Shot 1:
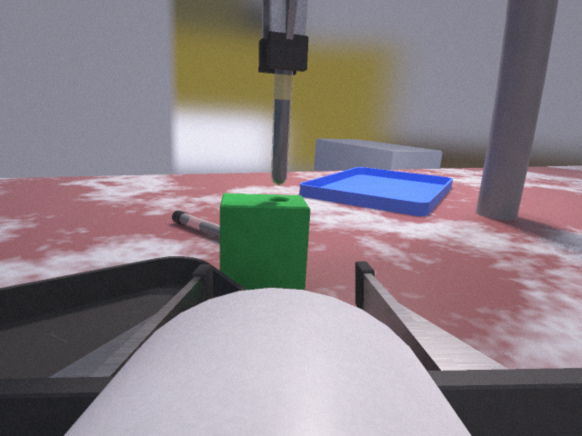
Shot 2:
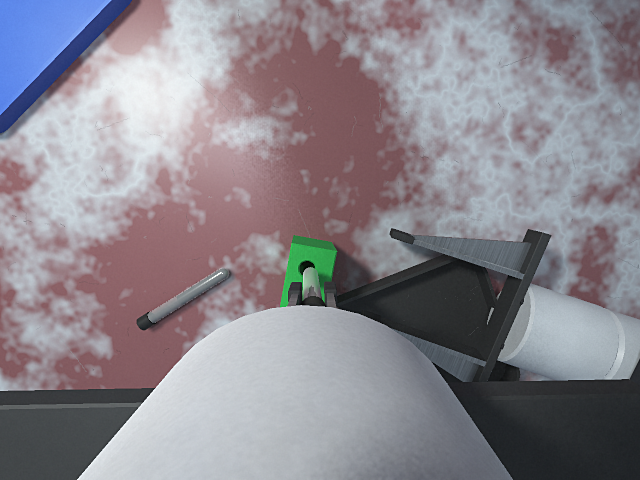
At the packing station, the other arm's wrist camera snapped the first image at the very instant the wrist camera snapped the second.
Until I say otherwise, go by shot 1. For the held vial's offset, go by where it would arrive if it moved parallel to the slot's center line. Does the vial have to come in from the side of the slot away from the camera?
No

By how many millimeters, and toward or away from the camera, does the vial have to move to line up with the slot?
2.0 mm away from the camera.
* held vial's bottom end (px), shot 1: [278, 185]
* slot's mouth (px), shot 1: [278, 199]
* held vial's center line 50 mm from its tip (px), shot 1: [283, 85]
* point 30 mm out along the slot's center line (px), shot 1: [281, 143]
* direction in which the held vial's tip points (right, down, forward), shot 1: [-0.05, 0.96, 0.26]
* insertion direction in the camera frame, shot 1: [-0.05, 0.96, 0.27]
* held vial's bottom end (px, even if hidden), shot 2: [310, 273]
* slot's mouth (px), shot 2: [307, 269]
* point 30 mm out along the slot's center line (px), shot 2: [307, 280]
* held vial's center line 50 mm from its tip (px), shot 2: [312, 295]
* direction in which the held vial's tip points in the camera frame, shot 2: [-0.04, -0.12, 0.99]
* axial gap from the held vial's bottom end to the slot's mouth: 8.0 mm
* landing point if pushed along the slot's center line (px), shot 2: [310, 270]
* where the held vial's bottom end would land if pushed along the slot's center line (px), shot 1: [278, 200]

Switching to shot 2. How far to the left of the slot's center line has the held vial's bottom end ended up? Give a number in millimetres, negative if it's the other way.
-1.9

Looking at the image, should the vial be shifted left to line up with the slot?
Yes
